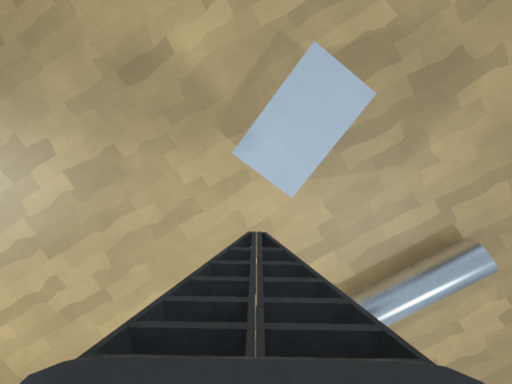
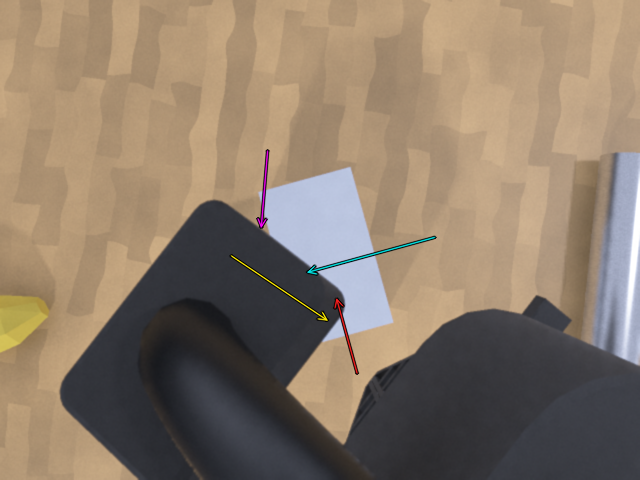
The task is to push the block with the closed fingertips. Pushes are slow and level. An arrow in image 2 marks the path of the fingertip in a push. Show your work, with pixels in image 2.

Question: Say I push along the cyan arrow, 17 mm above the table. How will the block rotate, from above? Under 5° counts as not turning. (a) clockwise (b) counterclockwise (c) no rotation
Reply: Center of mass: (325, 257)
Path: (434, 237) to (308, 272)
Looking along the push, its line passes 5 mm left of the center of mass.
Pushing on the left turns it clockwise.
Answer: a
